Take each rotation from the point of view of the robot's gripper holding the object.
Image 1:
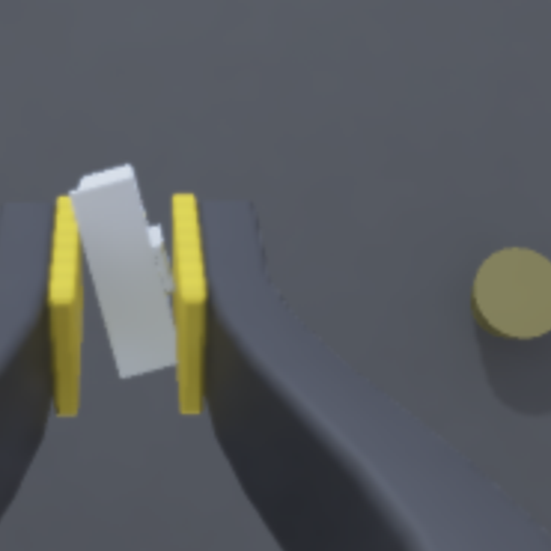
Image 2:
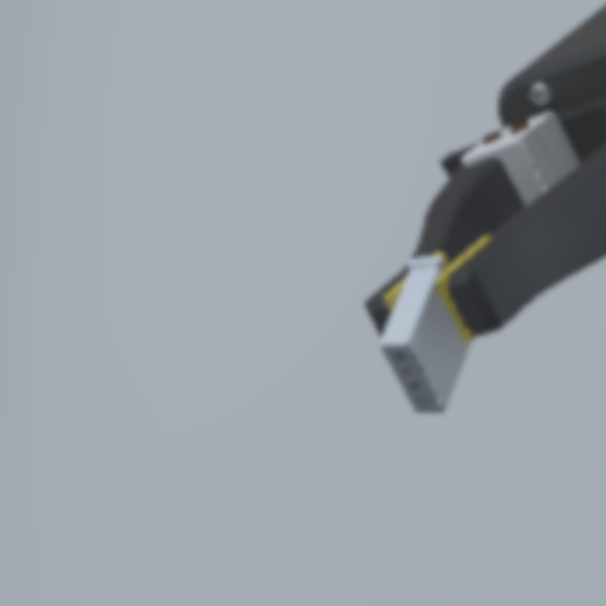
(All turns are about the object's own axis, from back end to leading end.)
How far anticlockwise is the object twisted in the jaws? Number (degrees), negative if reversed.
+15
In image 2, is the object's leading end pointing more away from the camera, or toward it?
Toward
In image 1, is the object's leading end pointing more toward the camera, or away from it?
Away
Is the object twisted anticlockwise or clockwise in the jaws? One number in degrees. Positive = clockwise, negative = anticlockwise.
-15
